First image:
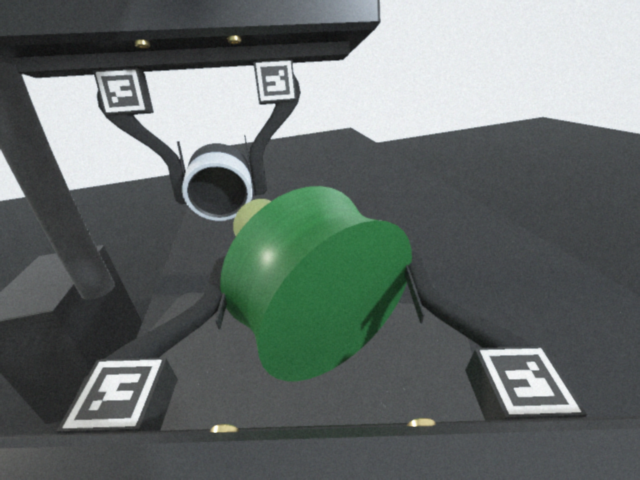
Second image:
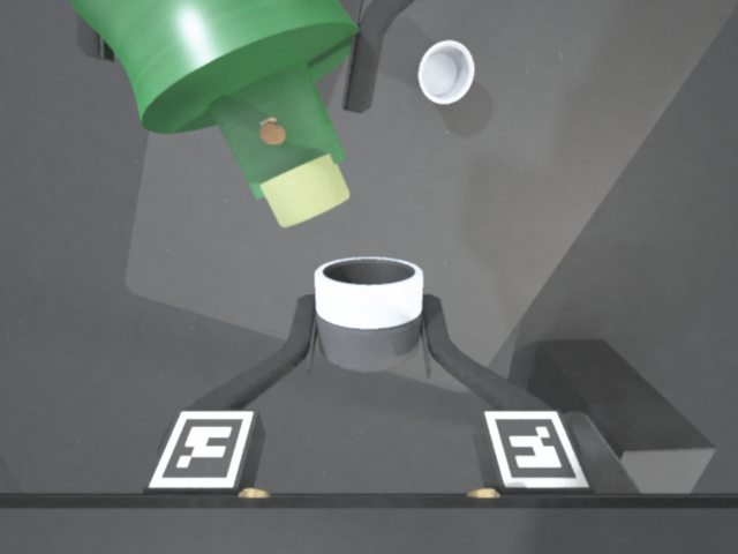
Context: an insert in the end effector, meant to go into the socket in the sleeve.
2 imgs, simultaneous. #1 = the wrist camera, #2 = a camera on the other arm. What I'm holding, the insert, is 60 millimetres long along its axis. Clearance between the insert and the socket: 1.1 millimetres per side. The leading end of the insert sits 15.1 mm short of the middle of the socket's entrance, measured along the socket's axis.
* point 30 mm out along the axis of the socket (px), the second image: (369, 155)
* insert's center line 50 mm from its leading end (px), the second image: (226, 21)
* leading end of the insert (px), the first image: (256, 221)
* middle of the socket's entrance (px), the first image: (218, 193)
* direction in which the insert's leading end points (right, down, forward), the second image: [0.39, 0.87, 0.30]
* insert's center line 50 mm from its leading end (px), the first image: (324, 287)
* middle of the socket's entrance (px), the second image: (369, 270)
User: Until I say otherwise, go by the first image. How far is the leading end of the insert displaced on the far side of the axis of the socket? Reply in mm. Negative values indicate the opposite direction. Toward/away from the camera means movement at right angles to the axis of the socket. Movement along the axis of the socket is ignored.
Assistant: 5
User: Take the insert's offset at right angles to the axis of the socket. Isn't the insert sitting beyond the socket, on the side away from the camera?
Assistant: Yes
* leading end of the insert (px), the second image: (316, 211)
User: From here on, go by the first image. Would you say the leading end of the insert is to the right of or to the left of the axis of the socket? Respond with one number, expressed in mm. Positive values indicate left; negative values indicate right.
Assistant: -16
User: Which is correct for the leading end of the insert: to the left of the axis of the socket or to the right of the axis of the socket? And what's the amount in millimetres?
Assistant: right, 16 mm
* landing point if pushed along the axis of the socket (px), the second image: (318, 263)
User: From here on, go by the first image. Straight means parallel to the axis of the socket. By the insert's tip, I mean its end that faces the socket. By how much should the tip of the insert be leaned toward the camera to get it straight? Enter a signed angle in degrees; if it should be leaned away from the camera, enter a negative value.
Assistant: 5°
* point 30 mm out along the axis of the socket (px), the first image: (215, 232)
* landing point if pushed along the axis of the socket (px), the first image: (254, 203)
